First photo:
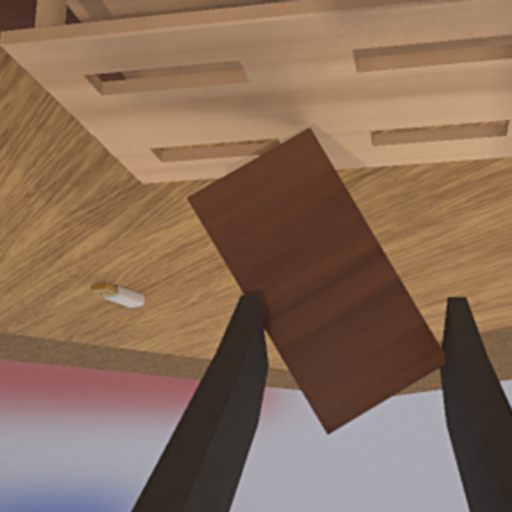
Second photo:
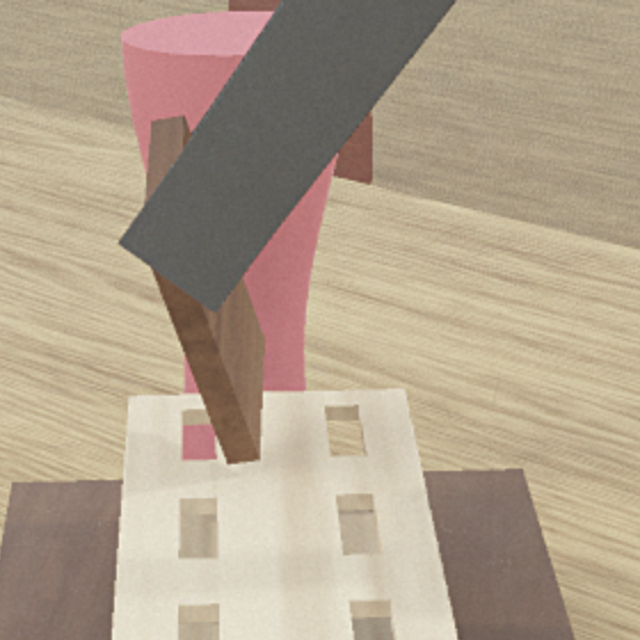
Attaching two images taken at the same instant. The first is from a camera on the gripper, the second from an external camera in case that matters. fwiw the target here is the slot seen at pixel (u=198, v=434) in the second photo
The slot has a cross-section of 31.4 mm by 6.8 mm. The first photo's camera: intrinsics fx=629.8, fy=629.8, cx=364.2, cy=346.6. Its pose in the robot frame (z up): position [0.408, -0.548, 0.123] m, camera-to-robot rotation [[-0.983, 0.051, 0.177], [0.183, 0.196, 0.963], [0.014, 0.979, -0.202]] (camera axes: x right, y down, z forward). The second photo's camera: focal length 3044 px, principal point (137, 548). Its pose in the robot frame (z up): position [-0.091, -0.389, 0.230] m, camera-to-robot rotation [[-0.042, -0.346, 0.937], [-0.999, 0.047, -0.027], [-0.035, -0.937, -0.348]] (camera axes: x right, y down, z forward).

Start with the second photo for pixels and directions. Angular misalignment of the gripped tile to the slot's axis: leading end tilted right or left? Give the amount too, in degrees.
14° right

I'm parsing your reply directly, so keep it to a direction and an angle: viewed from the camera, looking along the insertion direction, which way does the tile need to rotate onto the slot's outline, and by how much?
counterclockwise 7°

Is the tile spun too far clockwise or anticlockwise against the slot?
clockwise

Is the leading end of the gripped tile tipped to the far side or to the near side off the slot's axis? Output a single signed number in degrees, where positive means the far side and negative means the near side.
+29

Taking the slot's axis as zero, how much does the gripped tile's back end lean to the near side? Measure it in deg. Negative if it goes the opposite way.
+29

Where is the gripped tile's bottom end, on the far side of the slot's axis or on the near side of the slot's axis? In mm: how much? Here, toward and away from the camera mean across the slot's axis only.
11.2 mm to the near side

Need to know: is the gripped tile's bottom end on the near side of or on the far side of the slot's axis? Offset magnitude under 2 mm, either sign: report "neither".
Near side
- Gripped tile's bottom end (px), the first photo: (250, 166)
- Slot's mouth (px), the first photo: (217, 150)
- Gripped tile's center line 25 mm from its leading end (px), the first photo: (308, 263)
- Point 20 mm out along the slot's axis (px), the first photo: (214, 229)
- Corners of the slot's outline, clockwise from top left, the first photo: (149, 148), (277, 138), (285, 152), (161, 162)
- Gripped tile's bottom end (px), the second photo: (246, 401)
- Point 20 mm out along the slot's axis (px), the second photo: (195, 334)
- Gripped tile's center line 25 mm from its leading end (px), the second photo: (213, 311)
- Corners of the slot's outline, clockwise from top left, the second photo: (181, 409), (215, 408), (216, 459), (180, 460)
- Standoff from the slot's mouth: 9.8 mm
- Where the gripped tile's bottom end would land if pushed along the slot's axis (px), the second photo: (248, 451)
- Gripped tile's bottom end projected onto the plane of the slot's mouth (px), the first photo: (251, 126)

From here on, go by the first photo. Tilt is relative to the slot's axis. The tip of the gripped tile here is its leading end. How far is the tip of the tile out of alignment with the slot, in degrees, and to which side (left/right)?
32 degrees, left

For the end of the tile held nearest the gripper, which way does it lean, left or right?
right
